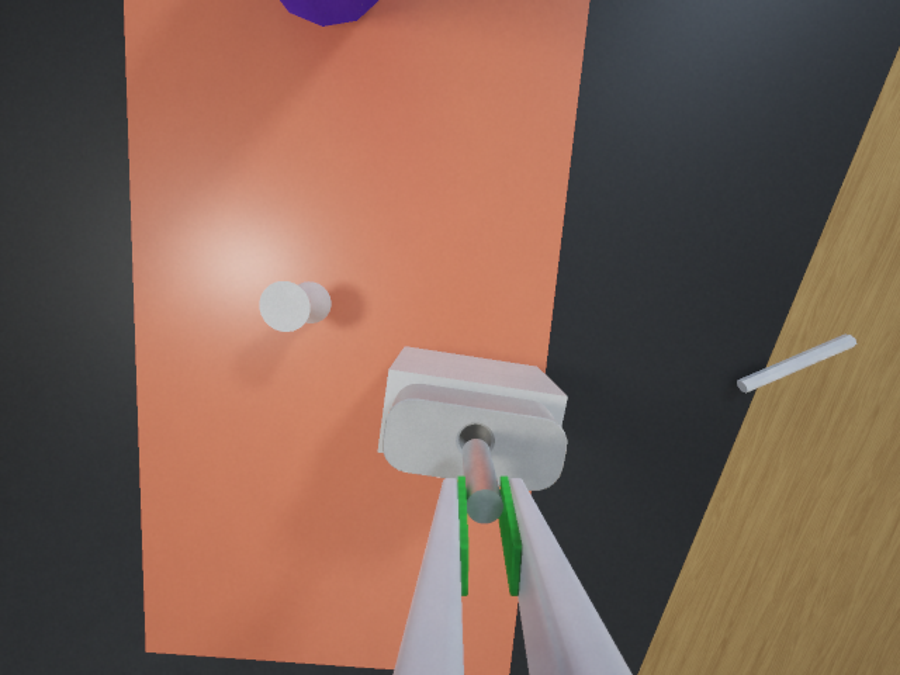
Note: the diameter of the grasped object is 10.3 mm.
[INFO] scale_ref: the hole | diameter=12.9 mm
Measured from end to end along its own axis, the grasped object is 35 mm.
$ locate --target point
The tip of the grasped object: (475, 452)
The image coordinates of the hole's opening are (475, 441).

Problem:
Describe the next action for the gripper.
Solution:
It's lined up and straight, so slide it straight in.
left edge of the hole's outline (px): (459, 443)
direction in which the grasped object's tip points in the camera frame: [0.00, -0.14, 0.99]
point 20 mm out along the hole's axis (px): (479, 465)
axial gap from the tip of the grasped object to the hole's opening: 10 mm
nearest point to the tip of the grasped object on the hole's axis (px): (477, 452)
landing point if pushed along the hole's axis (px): (474, 440)
